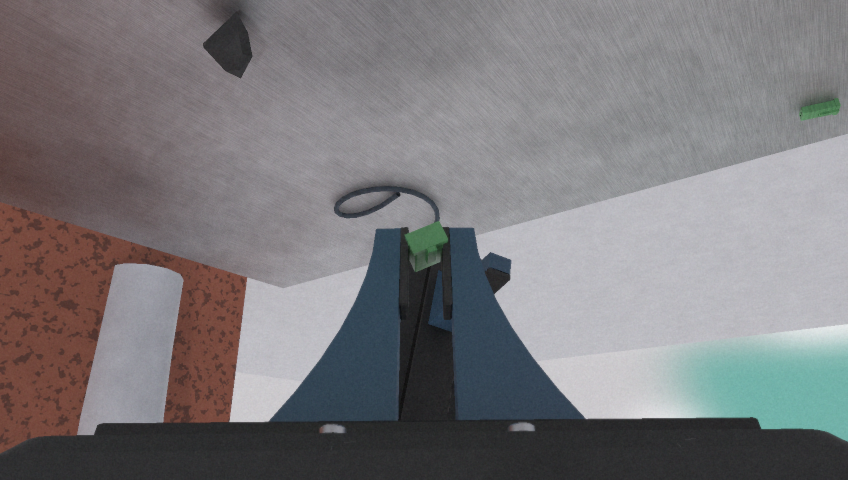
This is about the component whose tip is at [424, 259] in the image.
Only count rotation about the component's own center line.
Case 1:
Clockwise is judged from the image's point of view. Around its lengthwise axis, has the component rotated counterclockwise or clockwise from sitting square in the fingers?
Counterclockwise
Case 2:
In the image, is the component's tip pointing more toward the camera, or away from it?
Away
